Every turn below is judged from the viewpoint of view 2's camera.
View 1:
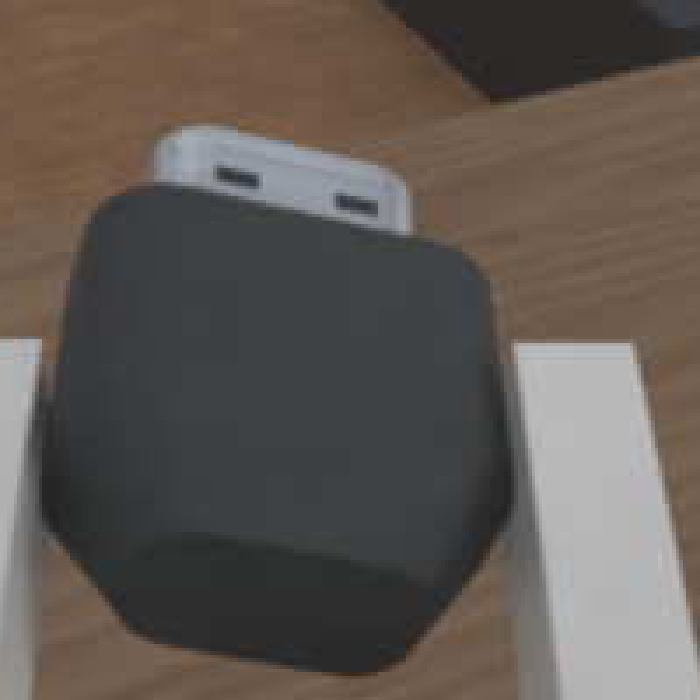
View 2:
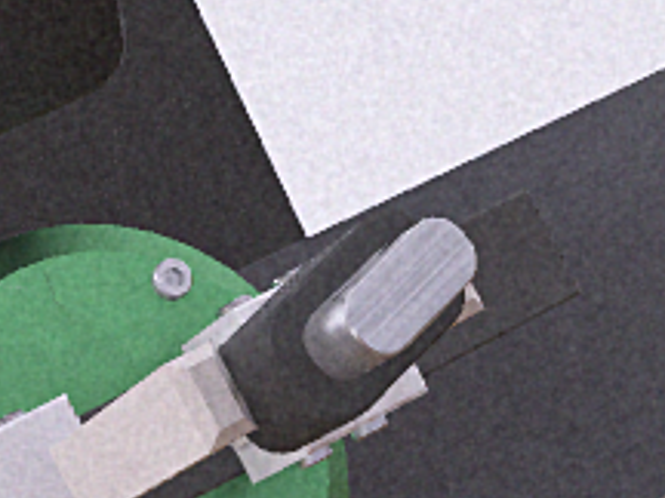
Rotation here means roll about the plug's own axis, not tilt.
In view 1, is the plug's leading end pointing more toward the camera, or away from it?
away

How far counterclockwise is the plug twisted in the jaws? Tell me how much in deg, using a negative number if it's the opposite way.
16
